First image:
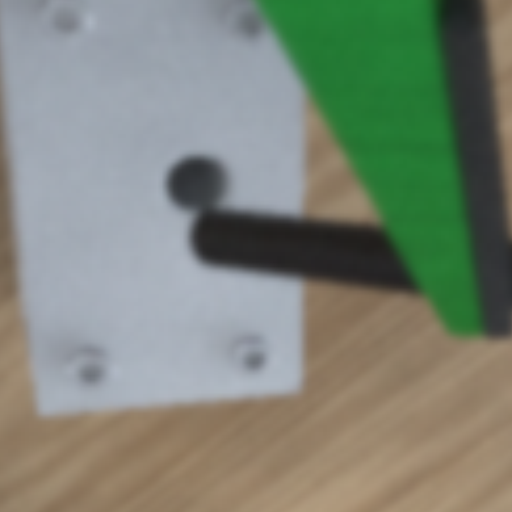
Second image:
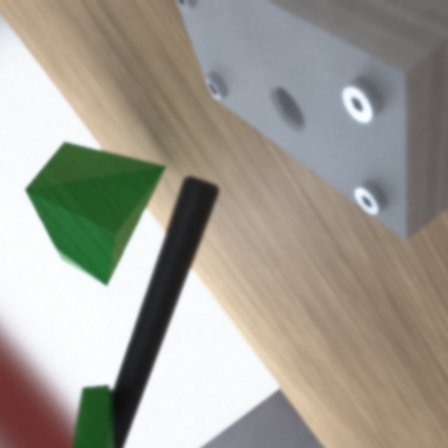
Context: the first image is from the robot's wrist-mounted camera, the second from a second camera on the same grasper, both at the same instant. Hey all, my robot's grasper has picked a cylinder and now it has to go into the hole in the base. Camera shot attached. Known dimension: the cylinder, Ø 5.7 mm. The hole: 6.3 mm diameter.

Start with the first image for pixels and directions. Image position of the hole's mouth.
(197, 186)
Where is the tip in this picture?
(209, 236)
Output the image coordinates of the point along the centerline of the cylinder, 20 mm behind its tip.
(365, 255)
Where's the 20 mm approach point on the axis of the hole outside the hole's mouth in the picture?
(234, 268)
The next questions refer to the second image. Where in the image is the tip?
(203, 180)
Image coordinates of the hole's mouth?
(287, 109)
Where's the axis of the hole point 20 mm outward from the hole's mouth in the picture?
(176, 204)
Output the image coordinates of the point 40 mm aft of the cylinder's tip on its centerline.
(120, 412)
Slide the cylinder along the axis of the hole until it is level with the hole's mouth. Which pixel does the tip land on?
(290, 105)
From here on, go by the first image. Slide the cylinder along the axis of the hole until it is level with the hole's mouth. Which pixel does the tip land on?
(182, 176)
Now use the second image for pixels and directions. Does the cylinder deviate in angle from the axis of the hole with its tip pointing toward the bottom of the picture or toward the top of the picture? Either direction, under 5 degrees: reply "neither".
up
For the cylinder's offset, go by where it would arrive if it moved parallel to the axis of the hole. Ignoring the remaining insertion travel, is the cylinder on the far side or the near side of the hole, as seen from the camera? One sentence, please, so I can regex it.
It is on the near side.
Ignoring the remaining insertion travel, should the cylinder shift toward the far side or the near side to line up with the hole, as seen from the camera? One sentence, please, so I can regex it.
It should shift toward the far side.
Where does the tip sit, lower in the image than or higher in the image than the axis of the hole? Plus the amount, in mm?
higher, 0.2 mm
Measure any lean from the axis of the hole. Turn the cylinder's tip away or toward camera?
away
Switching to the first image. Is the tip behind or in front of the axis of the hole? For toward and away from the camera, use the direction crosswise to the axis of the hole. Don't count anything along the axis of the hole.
in front
